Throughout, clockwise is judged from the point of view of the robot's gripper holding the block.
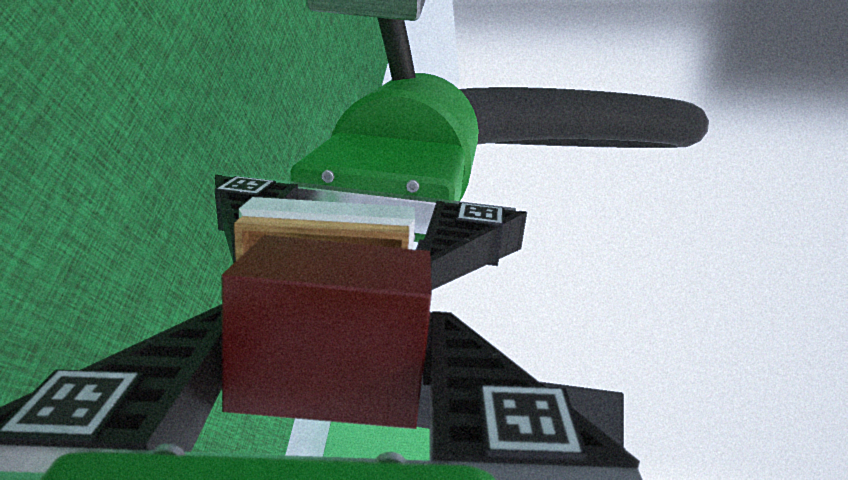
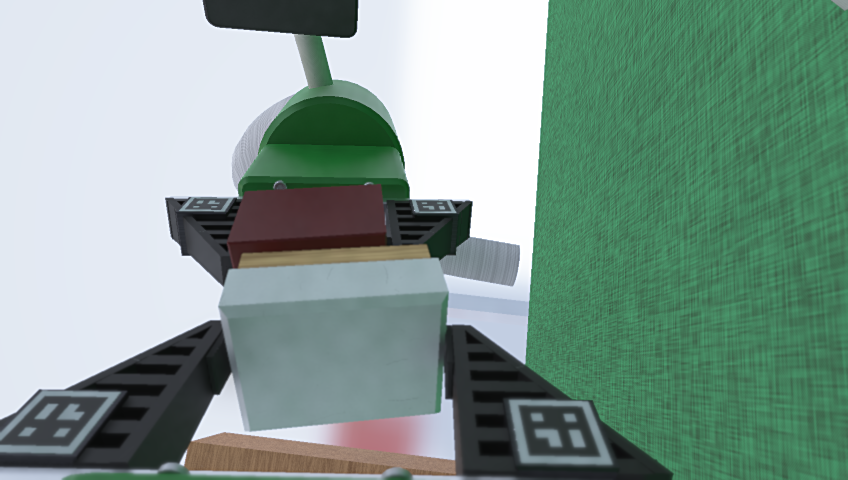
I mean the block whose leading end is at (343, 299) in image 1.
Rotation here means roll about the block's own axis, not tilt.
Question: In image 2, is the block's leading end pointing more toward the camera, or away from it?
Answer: toward
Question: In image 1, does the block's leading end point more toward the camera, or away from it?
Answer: away
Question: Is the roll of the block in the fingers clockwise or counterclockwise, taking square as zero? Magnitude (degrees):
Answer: clockwise, 4 degrees
